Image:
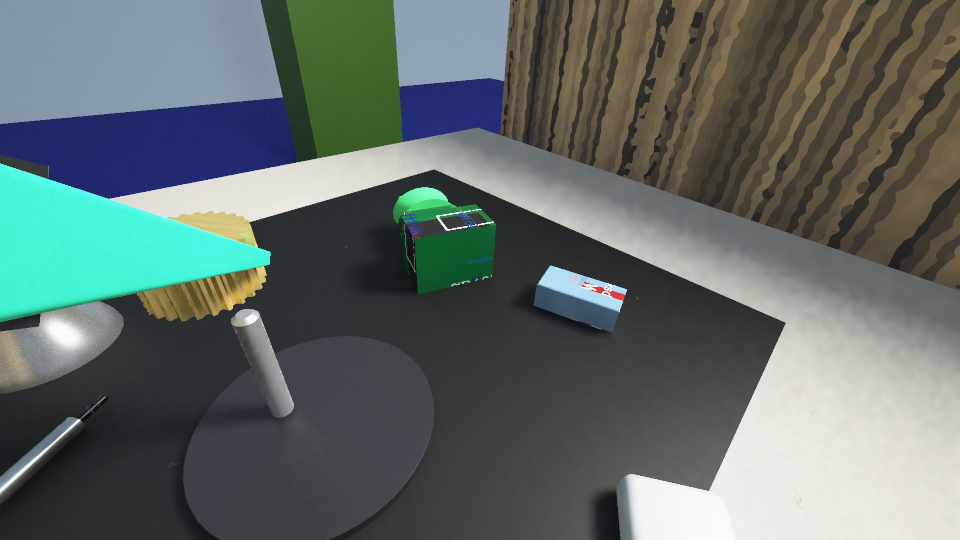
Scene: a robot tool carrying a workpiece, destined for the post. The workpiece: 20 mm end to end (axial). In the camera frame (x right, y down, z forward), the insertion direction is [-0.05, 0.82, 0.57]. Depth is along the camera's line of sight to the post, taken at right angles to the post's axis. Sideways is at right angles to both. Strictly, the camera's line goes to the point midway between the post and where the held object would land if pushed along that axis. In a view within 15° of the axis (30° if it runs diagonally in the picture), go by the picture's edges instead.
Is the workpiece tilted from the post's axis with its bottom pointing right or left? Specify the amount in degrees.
1° left
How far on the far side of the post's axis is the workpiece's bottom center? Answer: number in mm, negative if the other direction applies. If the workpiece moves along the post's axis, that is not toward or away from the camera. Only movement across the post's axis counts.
-1
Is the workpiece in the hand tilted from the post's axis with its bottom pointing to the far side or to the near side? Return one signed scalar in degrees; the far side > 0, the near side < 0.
-1
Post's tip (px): (243, 313)
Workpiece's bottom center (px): (209, 286)
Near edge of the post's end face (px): (245, 317)
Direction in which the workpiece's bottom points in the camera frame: [-0.05, 0.83, 0.56]
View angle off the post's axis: 54°
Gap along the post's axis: 17 mm
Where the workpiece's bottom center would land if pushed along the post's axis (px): (225, 321)
